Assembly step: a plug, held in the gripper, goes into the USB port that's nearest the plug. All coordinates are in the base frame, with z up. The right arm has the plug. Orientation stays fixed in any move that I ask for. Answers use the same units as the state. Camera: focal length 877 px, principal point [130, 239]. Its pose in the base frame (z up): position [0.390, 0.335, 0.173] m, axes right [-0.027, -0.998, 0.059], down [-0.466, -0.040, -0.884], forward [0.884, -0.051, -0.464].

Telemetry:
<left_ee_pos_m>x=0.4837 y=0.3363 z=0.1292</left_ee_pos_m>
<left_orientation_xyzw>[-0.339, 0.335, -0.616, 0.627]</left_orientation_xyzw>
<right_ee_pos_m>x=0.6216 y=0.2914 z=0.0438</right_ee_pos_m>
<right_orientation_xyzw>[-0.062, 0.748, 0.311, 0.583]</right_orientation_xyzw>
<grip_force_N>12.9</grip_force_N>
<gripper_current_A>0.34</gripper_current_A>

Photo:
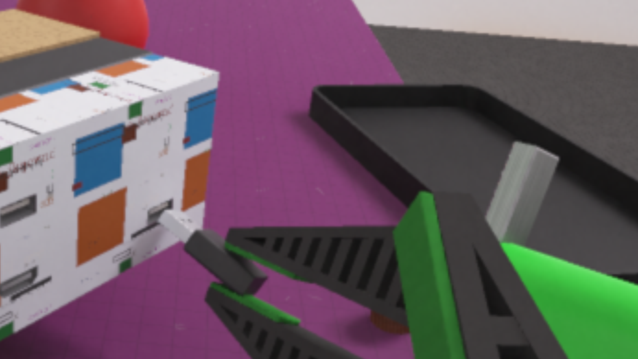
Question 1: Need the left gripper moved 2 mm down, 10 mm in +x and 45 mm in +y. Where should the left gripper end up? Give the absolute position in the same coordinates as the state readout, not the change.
x=0.4937 y=0.3813 z=0.1272
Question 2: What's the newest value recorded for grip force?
12.9 N
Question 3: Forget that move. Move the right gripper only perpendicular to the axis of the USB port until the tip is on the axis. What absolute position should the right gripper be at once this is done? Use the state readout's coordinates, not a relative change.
x=0.6203 y=0.2925 z=0.0449
